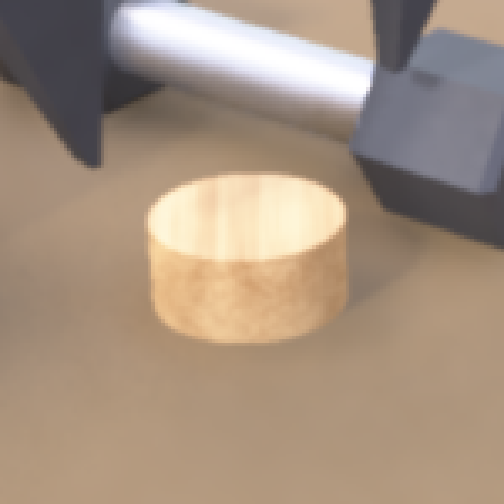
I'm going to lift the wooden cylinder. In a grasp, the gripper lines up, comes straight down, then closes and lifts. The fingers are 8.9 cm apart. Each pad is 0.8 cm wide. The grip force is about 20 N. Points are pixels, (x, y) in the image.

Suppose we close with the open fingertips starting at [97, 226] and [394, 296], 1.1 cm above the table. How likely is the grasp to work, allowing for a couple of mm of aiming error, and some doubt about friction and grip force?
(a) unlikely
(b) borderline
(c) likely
c
